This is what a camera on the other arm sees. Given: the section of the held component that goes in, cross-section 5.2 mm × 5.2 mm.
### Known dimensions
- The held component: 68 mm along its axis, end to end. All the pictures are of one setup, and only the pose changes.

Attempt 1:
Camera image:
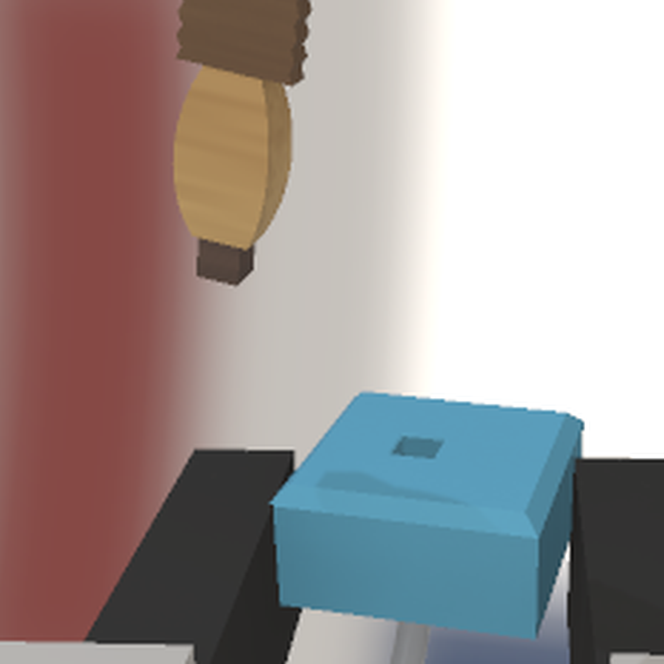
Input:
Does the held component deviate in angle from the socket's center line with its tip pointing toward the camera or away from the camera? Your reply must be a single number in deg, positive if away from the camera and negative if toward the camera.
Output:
+5
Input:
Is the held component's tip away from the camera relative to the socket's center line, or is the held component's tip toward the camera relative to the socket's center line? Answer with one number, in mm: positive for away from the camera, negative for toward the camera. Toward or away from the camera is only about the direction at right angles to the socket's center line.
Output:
+8.7
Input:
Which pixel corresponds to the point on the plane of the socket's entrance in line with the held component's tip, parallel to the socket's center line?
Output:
x=239, y=426
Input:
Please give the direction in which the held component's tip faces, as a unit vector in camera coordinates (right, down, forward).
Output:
[-0.19, 0.85, 0.50]
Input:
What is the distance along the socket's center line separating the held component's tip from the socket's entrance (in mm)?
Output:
20.6

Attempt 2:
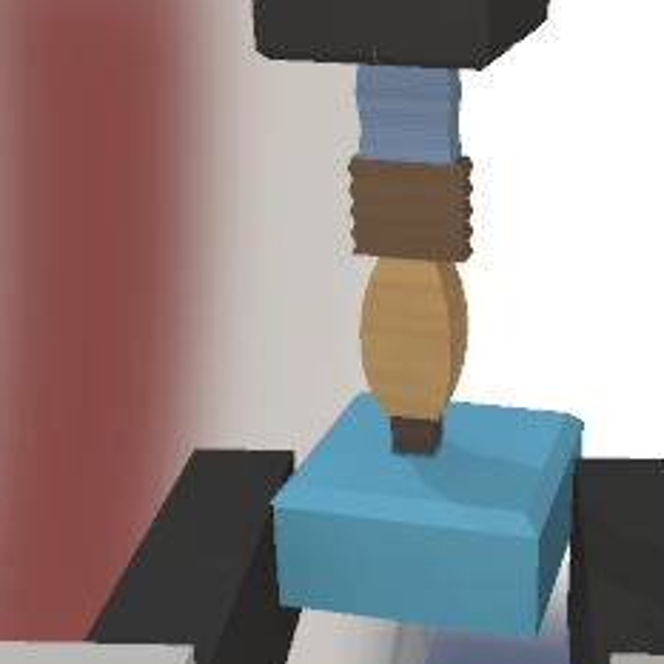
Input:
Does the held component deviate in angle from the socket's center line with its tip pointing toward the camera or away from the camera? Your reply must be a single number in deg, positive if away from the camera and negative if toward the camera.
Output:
0
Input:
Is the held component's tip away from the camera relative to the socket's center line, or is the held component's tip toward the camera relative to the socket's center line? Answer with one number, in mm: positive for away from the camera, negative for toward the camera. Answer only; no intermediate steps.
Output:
0.0
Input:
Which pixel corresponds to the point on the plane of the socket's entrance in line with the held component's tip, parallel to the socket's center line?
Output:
x=417, y=446
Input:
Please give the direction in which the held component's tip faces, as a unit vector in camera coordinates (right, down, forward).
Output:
[-0.01, 0.89, 0.46]
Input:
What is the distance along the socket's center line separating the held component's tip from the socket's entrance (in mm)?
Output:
0.1

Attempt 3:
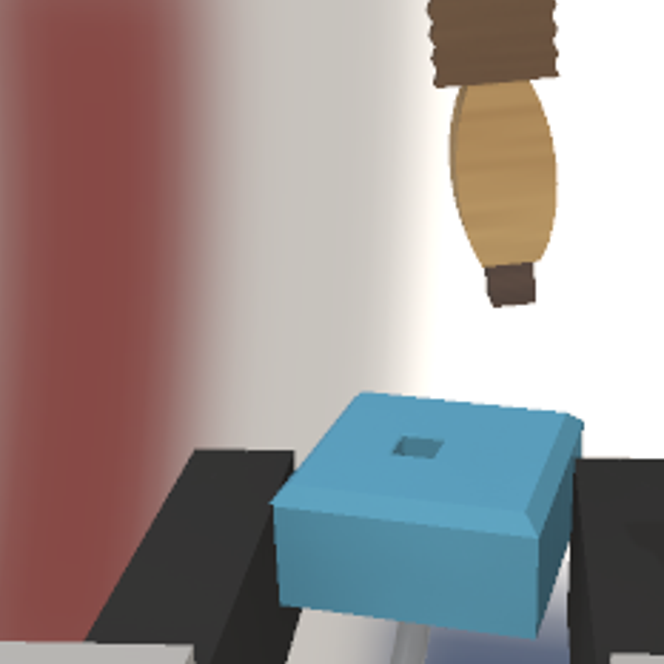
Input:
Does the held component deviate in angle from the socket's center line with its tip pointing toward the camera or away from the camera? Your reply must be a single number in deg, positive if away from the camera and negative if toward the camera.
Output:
-2
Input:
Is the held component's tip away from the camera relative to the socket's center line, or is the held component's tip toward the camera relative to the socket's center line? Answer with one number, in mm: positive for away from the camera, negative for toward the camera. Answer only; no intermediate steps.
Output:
-1.6
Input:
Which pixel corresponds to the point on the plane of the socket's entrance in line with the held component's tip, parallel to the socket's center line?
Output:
x=509, y=451
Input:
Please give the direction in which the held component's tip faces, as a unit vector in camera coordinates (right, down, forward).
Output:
[0.07, 0.90, 0.43]
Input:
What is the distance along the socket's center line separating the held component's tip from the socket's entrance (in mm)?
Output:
20.1

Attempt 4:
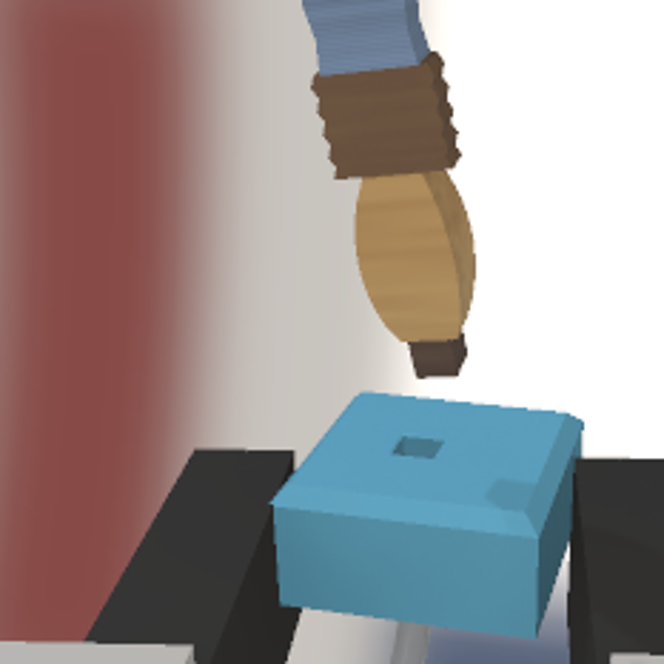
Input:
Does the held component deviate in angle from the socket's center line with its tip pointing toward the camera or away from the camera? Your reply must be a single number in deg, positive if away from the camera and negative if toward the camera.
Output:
+5
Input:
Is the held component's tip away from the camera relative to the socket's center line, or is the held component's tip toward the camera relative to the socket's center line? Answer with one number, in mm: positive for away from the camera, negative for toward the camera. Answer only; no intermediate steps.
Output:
-3.0
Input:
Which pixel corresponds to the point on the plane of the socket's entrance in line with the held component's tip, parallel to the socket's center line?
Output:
x=443, y=456
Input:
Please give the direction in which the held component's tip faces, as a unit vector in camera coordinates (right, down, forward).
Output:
[0.16, 0.83, 0.53]
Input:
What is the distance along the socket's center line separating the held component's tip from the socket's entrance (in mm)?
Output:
12.0

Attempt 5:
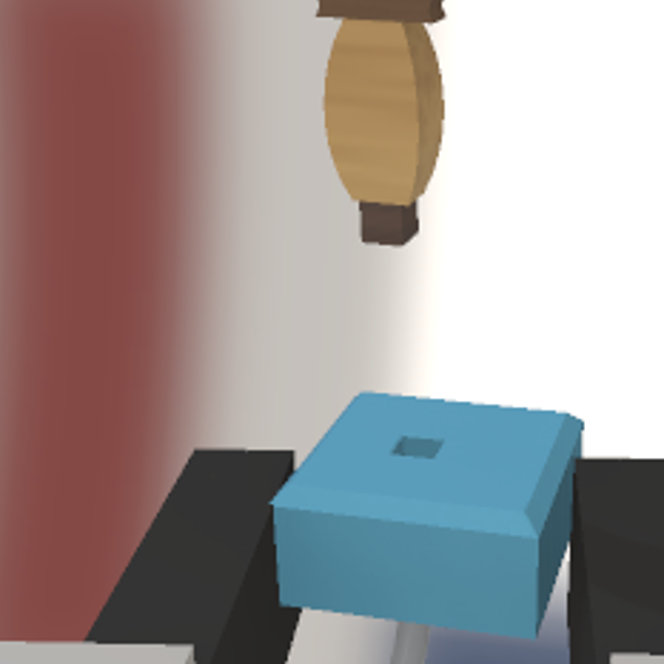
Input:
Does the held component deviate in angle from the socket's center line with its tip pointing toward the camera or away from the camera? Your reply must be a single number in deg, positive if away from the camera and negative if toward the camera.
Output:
+1
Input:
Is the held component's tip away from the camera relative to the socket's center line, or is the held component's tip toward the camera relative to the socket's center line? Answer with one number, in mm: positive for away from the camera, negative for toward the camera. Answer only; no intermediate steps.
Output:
+3.4
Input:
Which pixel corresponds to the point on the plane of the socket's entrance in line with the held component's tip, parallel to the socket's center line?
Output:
x=396, y=434
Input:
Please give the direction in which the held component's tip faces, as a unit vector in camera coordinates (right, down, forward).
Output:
[-0.01, 0.88, 0.48]
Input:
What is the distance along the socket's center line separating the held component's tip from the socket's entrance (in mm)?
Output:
26.0

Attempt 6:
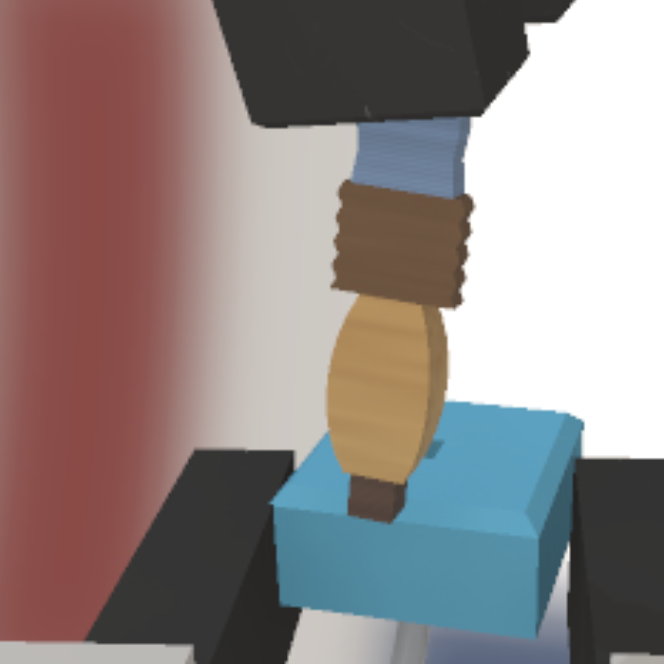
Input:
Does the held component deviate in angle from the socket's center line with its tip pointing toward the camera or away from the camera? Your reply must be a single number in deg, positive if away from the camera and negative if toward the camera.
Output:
-7
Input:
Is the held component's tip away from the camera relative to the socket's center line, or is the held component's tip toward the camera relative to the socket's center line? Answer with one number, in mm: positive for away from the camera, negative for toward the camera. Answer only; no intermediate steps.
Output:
-17.6
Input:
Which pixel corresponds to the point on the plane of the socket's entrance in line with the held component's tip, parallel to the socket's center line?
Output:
x=376, y=517
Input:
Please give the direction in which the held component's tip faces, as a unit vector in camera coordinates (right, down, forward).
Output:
[-0.13, 0.93, 0.34]
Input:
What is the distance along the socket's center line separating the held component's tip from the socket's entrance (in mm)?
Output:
0.7
